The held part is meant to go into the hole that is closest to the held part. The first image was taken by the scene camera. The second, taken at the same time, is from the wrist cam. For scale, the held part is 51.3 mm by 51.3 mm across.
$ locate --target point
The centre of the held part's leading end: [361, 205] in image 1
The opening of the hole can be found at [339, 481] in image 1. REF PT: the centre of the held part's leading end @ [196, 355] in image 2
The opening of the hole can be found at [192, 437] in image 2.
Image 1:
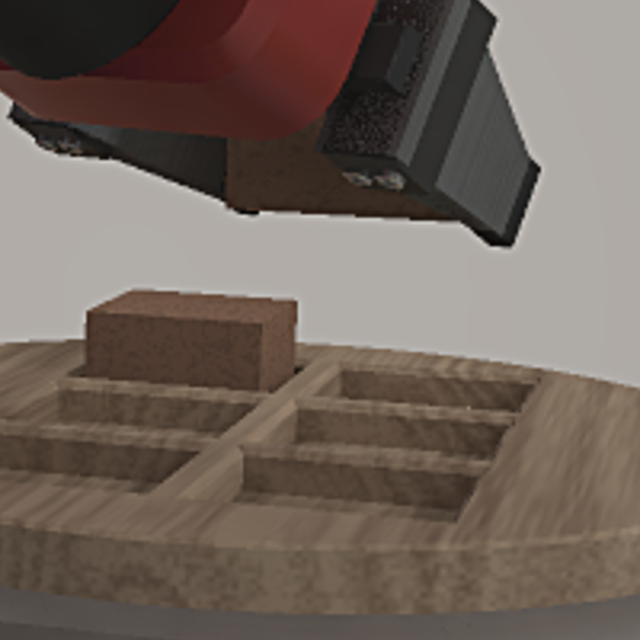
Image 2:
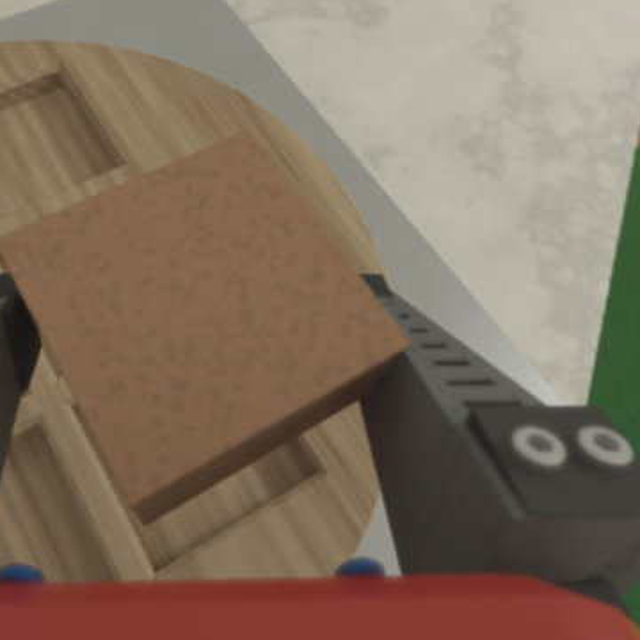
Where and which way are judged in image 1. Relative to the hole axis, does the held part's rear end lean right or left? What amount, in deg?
0 degrees
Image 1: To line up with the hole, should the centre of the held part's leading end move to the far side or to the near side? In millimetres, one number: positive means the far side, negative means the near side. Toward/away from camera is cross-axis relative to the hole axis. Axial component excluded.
-1.5
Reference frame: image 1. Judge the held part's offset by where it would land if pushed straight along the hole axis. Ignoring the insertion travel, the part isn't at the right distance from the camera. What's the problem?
It's too far from the camera.
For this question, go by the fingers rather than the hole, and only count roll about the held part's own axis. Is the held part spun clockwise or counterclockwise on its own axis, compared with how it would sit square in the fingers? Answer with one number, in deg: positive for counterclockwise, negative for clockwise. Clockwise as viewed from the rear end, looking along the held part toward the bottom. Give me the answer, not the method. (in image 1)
29
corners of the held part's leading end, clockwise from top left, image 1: [225, 209], [273, 190], [488, 202], [460, 223]
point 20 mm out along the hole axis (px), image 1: [343, 395]
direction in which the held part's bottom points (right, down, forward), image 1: [-0.03, 0.99, 0.14]
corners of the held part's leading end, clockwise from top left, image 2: [35, 313], [236, 218], [363, 398], [145, 527]
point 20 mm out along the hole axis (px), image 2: [192, 420]
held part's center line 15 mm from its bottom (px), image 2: [196, 325]
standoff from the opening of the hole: 63.4 mm
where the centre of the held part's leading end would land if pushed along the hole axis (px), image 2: [194, 429]
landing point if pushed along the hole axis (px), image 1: [348, 480]
